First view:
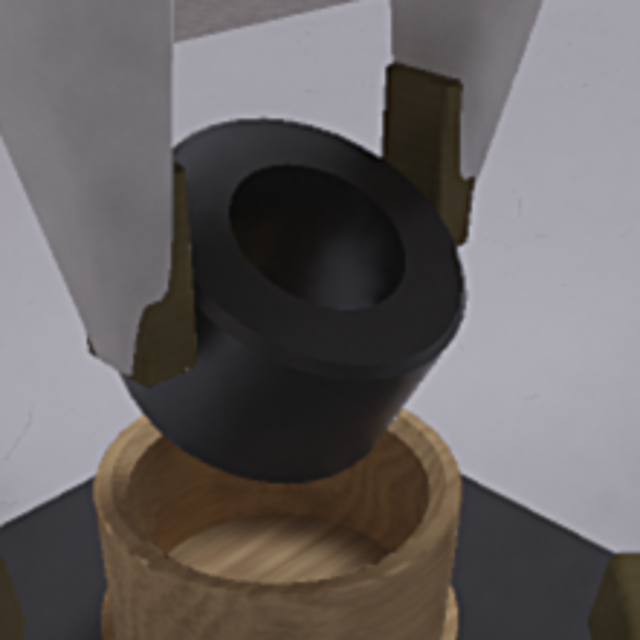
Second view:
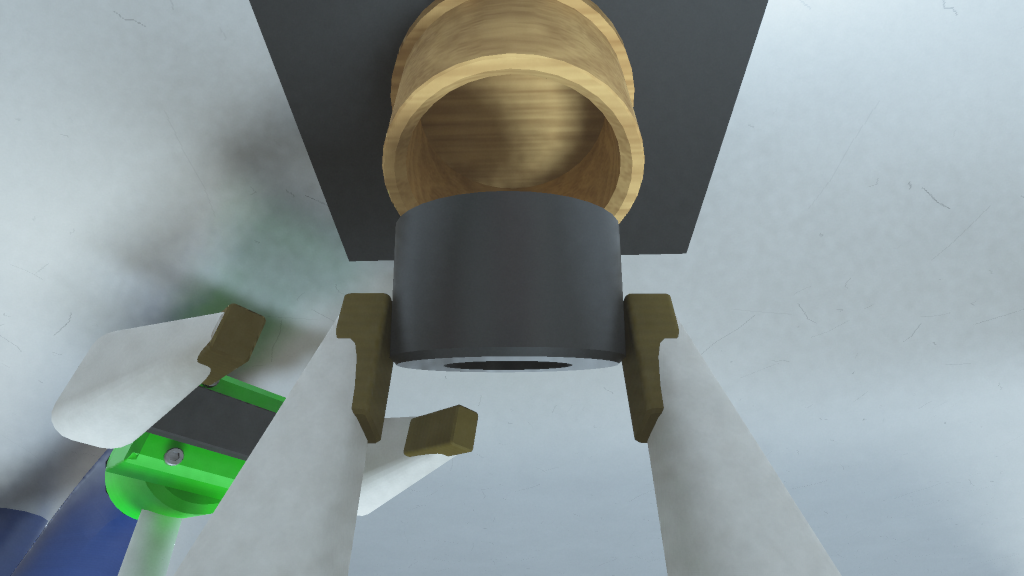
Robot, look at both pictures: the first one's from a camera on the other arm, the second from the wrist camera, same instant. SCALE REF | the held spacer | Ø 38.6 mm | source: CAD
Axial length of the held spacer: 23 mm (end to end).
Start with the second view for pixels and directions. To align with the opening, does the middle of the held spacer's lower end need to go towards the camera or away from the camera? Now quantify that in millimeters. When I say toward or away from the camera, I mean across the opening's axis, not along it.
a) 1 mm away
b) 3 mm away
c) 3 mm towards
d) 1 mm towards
b

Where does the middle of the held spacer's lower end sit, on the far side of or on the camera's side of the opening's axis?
camera's side

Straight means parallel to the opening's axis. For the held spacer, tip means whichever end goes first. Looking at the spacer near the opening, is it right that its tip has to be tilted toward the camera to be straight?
No

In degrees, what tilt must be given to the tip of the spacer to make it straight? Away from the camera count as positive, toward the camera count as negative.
+28.0°
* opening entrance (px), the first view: (279, 471)
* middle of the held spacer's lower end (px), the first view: (258, 357)
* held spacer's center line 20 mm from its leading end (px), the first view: (310, 252)
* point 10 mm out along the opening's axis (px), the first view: (278, 411)
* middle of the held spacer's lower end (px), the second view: (507, 234)
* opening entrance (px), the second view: (513, 182)
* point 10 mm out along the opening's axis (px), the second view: (513, 215)
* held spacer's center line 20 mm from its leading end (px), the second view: (507, 348)
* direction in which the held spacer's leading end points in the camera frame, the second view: [-0.01, -0.98, 0.22]
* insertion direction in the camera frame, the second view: [-0.01, -0.76, 0.65]
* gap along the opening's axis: 18 mm
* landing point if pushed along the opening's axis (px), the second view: (507, 172)
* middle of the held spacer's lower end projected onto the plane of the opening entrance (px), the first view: (261, 467)

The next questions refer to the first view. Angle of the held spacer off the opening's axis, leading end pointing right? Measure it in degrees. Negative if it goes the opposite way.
-18.6
